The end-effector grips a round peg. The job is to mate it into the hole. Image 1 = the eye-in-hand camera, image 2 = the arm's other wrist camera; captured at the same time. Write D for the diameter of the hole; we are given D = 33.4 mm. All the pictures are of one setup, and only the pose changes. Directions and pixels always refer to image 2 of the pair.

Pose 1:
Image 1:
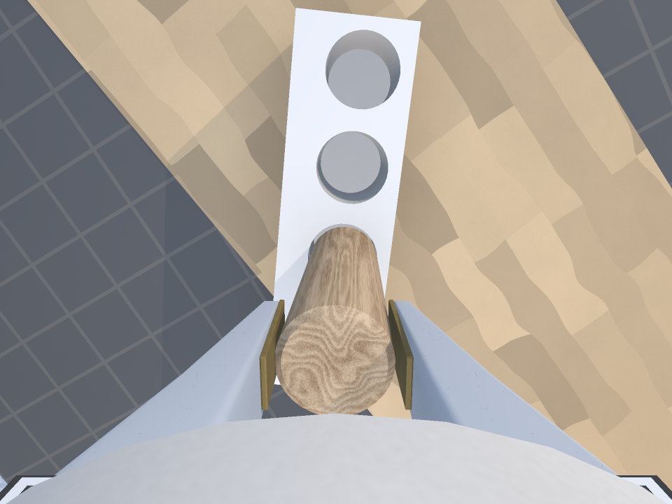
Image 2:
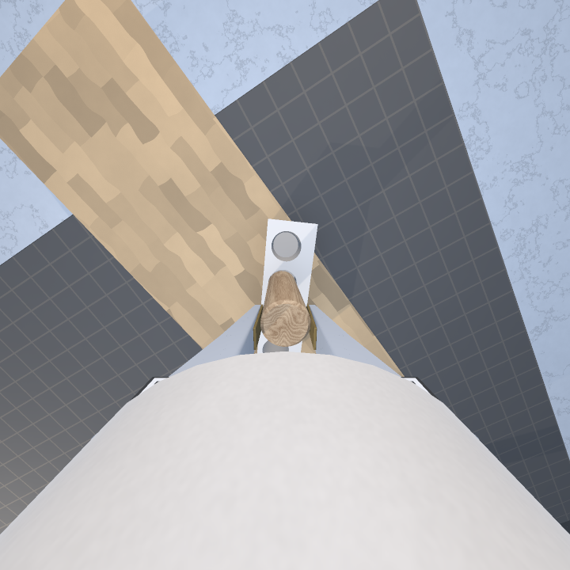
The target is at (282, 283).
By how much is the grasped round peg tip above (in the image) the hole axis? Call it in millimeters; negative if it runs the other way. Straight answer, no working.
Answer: 0
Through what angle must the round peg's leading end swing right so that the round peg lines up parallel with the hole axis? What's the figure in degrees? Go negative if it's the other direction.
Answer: 1
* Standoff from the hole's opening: 0 mm

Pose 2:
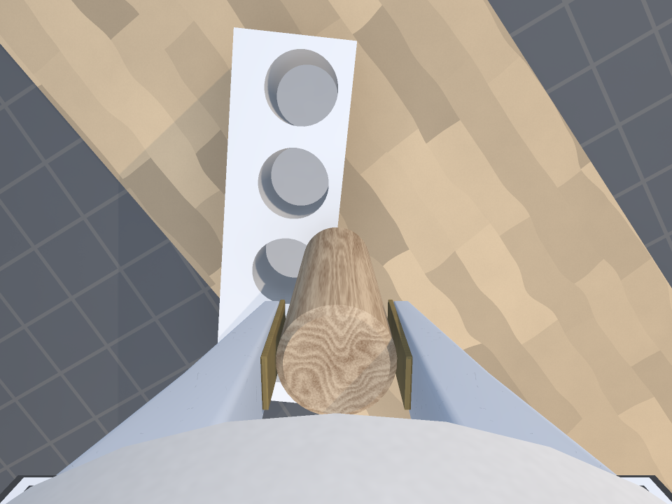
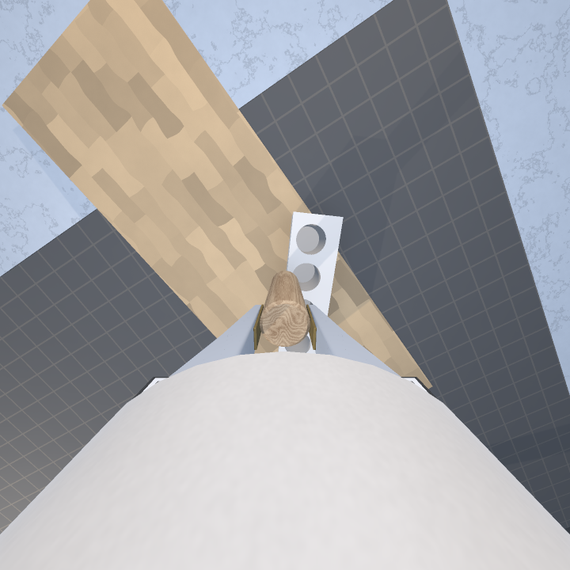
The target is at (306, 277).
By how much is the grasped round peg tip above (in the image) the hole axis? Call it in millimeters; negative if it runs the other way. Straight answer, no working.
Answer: -7
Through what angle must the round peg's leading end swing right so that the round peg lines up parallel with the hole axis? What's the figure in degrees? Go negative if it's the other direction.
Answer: 0
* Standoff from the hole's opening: 2 mm

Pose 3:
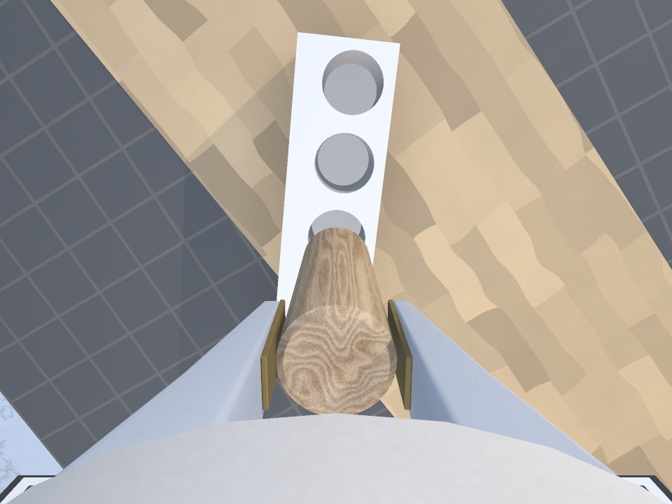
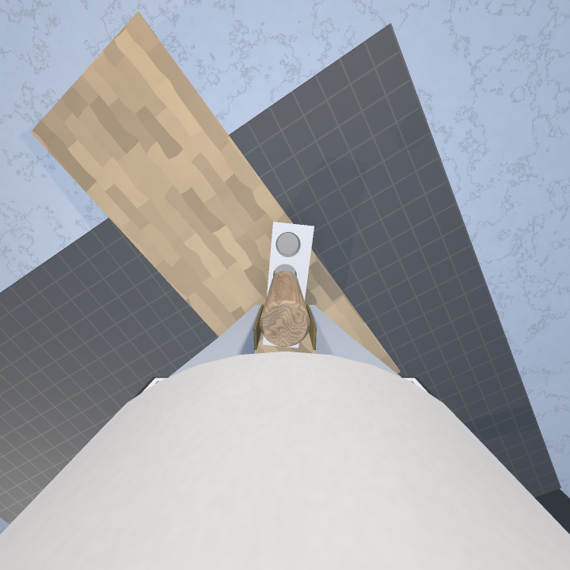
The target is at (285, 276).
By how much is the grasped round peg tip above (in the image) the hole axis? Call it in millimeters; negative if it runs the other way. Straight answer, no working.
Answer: 0
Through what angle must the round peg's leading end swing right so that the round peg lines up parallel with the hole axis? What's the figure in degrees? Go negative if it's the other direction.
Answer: 0
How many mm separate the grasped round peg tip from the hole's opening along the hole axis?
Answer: Hard to tell from this far: roughly 32 to 61 mm. A closer look would settle it.

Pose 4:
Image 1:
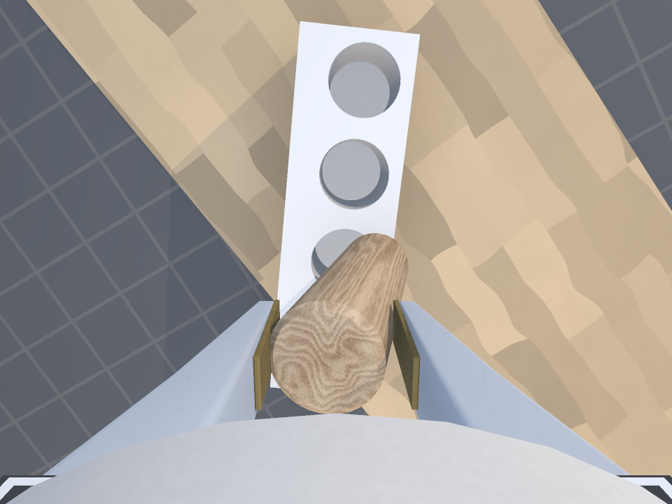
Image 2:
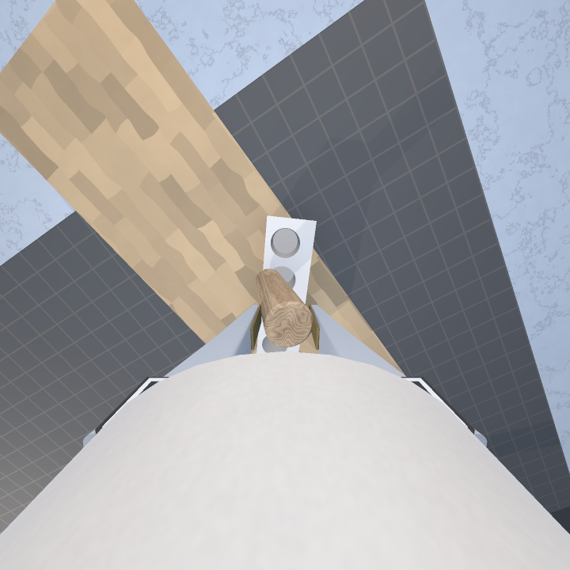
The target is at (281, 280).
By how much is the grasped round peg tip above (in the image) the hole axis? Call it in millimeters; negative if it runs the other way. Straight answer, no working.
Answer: 0
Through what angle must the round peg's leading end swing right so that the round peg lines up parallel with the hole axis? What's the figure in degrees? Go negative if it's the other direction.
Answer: 11
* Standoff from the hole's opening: 7 mm
